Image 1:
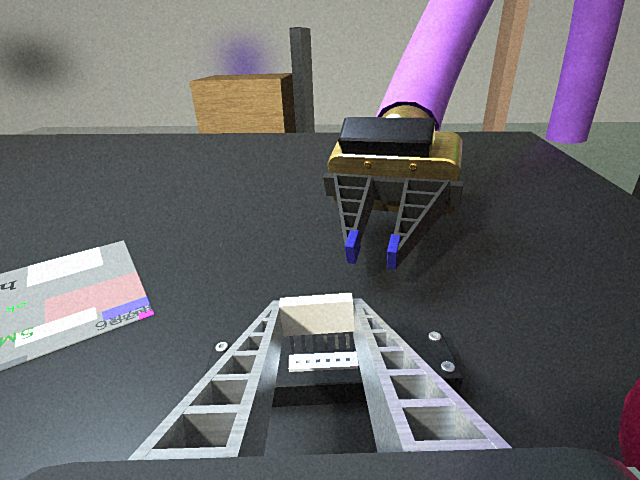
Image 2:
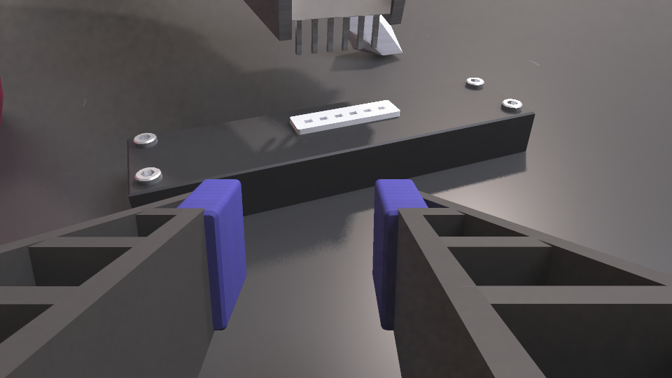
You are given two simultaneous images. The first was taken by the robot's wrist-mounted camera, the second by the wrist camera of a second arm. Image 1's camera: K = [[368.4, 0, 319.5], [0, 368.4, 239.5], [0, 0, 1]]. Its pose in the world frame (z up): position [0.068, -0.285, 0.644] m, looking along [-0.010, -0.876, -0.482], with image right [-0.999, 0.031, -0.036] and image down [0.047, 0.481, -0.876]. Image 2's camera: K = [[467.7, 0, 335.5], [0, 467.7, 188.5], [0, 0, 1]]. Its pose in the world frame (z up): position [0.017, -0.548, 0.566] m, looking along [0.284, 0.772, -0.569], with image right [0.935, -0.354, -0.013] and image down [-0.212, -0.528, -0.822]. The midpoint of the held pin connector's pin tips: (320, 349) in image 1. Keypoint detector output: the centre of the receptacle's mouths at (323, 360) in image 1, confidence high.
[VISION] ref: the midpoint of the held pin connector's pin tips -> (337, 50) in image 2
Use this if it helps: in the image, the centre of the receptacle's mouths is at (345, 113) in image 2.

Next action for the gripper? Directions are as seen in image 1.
Tilt the held pin connector's top 2 degrees to the right and 3 degrees nearer to the camera, pivoting on its bottom. Shift the held pin connector 1.0 mm to the right and 9.6 mm further from the camera. Then slide it straight in.
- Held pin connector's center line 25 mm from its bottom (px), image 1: (316, 304)
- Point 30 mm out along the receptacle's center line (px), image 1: (321, 314)
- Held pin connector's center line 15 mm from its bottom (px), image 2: (339, 1)
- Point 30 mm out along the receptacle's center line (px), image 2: (345, 18)
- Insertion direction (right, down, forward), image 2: [0.01, 0.82, 0.57]
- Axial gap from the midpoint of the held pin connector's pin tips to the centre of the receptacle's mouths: 17.5 mm
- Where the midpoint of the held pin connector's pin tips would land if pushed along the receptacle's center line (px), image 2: (337, 101)
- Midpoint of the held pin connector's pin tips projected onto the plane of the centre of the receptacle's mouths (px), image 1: (322, 375)
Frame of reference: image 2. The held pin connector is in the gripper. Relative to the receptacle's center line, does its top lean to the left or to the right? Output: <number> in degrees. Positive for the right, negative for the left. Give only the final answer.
+3
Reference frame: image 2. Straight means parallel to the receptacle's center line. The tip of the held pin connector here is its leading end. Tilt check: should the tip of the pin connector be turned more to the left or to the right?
right
